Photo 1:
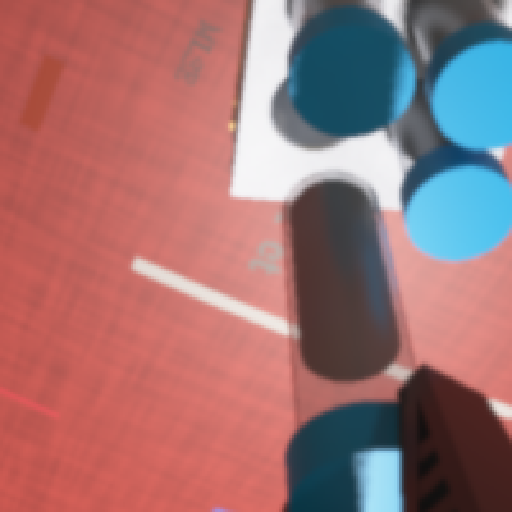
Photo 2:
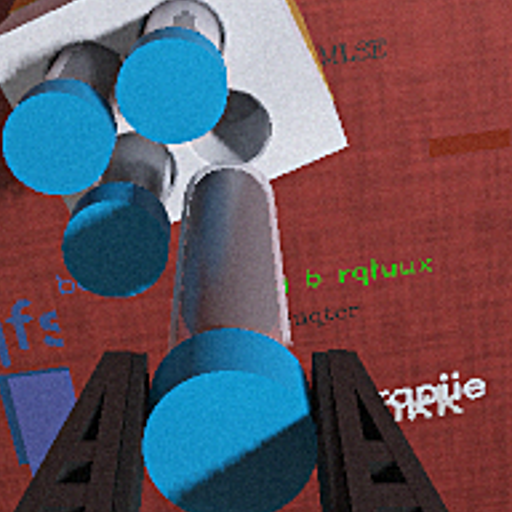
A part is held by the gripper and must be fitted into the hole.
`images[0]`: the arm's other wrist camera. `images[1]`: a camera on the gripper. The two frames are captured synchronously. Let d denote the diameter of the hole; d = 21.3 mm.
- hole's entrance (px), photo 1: (316, 109)
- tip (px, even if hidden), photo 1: (330, 209)
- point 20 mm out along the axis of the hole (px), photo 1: (322, 153)
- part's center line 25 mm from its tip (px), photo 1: (342, 291)
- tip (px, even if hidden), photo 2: (228, 200)
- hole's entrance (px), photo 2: (227, 129)
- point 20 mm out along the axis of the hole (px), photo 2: (227, 162)
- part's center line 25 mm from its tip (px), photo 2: (229, 262)
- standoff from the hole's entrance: 40.2 mm
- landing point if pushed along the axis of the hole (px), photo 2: (228, 128)
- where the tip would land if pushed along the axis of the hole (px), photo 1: (317, 110)
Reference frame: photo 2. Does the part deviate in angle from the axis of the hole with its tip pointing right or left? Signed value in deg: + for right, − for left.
0
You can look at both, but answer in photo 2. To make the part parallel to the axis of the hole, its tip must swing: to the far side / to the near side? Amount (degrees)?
0°
